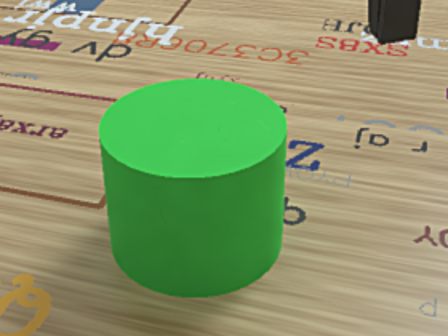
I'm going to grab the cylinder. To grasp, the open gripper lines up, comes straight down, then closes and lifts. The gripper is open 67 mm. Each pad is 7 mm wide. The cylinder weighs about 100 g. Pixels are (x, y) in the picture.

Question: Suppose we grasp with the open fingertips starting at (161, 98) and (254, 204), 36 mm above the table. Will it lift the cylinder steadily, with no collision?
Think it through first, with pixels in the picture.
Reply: Way in: clear.
The fingers overlap it by 9 mm from their tips.
Width at the pads: 57 mm
Once gripped, the pads press on it head-on.
Weight: about 100 g
Center of mass: (194, 181), 3 mm horizontally from the middle of where it's gripped
The pads can hold that.
Answer: Yes.
